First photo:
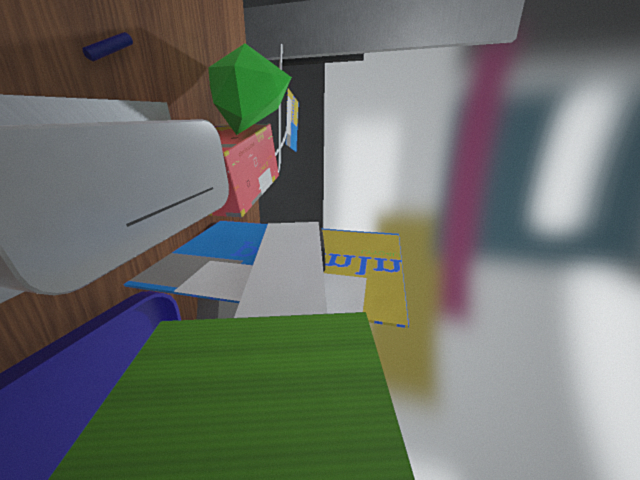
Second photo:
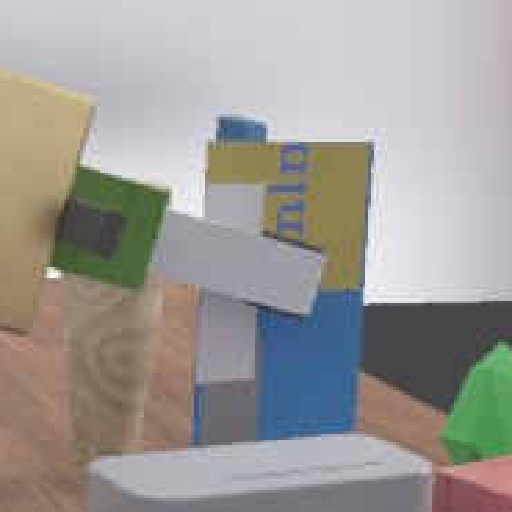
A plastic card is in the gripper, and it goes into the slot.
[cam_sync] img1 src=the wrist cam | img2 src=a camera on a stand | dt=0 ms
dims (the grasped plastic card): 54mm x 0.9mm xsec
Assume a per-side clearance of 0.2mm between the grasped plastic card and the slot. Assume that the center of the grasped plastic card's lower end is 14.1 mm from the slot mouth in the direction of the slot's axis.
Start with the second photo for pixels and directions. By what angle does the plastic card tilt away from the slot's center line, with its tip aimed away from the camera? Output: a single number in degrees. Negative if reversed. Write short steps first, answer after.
If it were straight, the plastic card would be seen about 75° from end-on
It's seen about 75° from end-on
Its rear end leans 75 - 75 = 0°
Final answer: 0
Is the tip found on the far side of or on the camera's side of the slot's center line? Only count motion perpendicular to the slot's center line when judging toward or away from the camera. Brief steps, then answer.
The second photo: tip at (275, 440), slot at (307, 470)
The first photo: tip at (183, 246), slot at (178, 202)
Let g be the gap along the axis, d the offset away from the second photo's camera, and s the offset to the right in the second photo
s ≈ -9.9 mm
In the second photo it looks 8.3 mm out along the axis: 0.96 g + 0.27 d = 8.3
In the first photo it looks 17.4 mm across the axis (down is positive): -0.98 d + 0.2 s = 17.4
Solving: g = 14.2 mm, d = -19.8 mm
Final answer: Camera's side
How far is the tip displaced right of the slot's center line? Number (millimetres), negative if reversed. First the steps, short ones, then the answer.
Tip at (275, 440), slot at (307, 470)
Gap along the axis ≈ 14.1 mm
Pushed straight in, it lands at (272, 487)
Its miss has a component of 33.7 px left
Scale that way ≈ 3.39 px/mm
Offset = 33.7 / 3.39 = 9.9 mm
Final answer: -9.9
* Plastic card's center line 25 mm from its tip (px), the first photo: (238, 251)
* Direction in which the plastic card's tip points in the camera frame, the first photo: [-0.97, -0.08, 0.21]
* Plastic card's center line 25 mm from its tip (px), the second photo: (280, 355)
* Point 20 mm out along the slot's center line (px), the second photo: (311, 405)
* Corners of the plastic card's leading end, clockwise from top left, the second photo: (195, 447), (349, 432), (350, 433), (197, 448)
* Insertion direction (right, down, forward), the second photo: [-0.08, 0.98, 0.21]
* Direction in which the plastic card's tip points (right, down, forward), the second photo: [-0.08, 0.98, 0.21]
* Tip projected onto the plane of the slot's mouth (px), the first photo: (154, 243)
